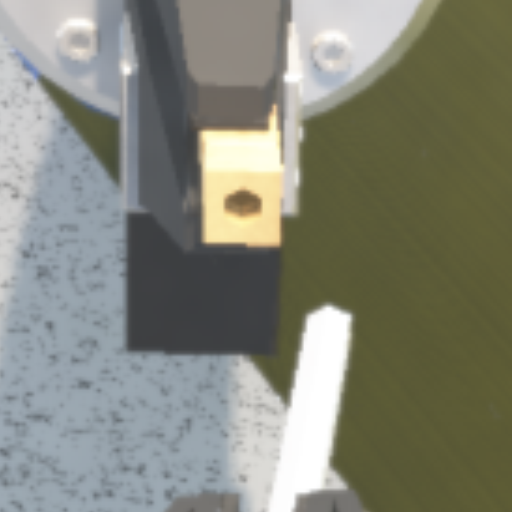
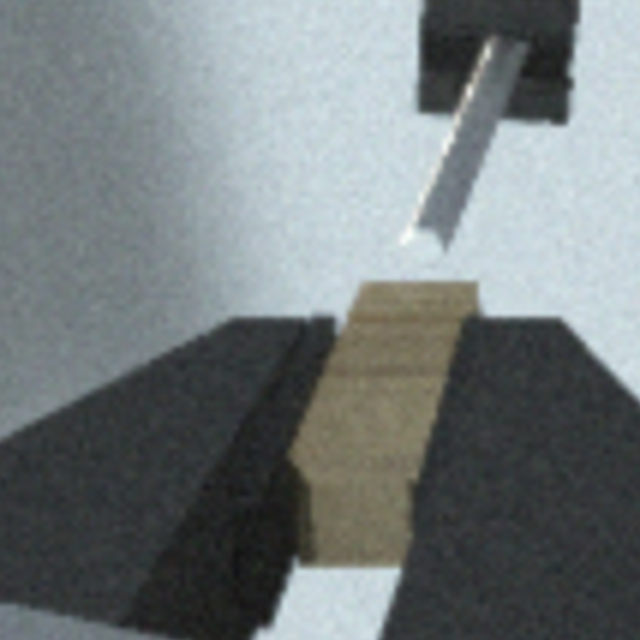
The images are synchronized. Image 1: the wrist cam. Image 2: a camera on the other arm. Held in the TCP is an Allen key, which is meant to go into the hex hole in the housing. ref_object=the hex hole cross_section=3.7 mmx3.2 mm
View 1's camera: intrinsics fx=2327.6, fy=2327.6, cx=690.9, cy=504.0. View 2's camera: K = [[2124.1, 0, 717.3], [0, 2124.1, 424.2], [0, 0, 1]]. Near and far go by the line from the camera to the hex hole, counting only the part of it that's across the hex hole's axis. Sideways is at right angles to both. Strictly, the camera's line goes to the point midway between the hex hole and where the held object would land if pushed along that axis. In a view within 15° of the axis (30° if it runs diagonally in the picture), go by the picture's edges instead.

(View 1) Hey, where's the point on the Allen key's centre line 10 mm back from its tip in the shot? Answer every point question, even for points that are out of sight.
(315, 400)
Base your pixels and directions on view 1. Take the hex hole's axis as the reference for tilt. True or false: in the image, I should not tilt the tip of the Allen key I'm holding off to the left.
False
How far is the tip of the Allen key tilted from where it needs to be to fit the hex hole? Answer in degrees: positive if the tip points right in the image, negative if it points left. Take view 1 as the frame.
+10°
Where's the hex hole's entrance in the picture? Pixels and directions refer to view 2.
(423, 331)
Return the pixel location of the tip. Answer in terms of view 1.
(330, 325)
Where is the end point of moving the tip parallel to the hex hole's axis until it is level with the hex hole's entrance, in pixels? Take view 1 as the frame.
(308, 169)
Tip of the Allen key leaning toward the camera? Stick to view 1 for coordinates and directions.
Yes
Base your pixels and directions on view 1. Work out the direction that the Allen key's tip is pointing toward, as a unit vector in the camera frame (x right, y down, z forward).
[-0.02, -0.60, 0.80]
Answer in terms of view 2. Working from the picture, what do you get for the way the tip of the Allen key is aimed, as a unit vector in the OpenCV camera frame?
[-0.09, 0.57, -0.82]
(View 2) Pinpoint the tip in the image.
(424, 247)
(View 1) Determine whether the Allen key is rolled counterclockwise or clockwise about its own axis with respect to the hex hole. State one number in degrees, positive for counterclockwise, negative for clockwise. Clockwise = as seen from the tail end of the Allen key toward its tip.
7
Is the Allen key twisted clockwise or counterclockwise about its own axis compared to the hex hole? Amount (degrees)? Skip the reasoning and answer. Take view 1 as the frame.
7° counterclockwise
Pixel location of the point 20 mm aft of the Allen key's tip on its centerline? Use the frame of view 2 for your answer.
(476, 123)
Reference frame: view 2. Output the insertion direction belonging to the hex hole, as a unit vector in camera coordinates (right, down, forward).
[0.00, 0.43, -0.90]
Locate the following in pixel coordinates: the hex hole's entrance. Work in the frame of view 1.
(243, 207)
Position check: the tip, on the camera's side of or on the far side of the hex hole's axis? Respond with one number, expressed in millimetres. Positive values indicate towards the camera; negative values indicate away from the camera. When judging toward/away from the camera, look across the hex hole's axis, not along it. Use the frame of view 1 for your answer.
3
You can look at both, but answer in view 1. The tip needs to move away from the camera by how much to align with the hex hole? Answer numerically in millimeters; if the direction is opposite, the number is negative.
3
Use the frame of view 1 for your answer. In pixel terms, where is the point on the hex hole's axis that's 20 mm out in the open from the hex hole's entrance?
(251, 316)
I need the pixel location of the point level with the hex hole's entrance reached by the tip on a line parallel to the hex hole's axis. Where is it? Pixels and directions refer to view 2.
(365, 414)
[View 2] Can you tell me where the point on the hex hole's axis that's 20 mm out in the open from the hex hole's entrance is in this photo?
(460, 216)
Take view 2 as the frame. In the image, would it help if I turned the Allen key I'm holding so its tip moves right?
Yes
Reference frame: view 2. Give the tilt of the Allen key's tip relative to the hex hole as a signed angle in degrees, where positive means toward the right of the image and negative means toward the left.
-2°
